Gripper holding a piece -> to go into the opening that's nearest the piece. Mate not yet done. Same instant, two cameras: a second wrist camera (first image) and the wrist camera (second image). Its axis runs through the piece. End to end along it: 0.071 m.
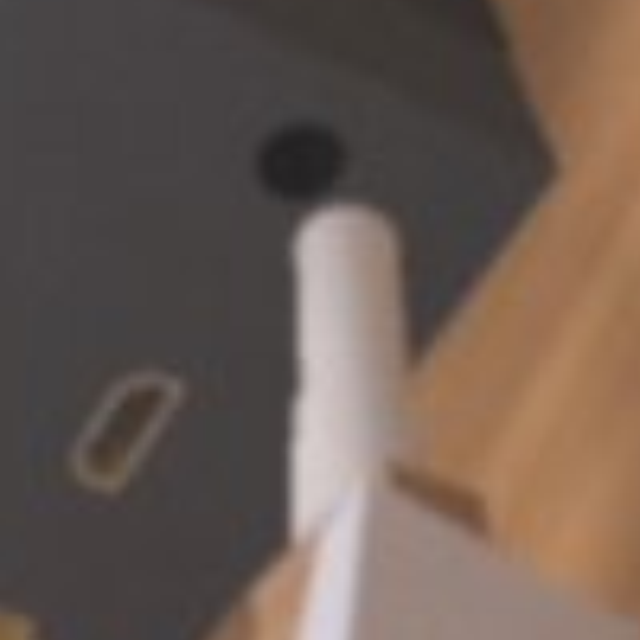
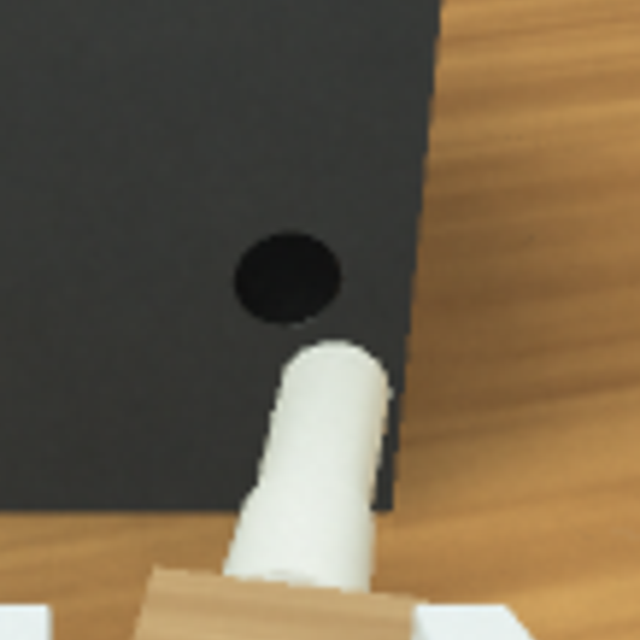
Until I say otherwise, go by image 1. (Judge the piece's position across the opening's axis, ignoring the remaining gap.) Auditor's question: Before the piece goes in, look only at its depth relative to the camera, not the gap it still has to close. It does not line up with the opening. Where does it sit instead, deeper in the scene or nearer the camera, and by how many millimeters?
Nearer the camera, 1 mm
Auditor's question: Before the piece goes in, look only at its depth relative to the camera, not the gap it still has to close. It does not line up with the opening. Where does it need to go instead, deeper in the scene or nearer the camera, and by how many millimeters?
Deeper in the scene, 1 mm
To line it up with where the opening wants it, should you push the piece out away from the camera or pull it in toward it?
Push out
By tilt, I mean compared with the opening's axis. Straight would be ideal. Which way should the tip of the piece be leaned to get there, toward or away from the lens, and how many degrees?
Away from the lens, 8°
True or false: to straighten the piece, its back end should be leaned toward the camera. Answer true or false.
true
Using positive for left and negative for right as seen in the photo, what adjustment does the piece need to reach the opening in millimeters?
+2 mm
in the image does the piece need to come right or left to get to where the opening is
left
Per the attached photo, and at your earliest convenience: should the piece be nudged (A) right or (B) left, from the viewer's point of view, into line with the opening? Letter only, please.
B
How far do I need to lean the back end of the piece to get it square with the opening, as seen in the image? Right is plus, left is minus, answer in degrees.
8°
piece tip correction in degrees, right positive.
-8
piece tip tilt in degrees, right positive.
8
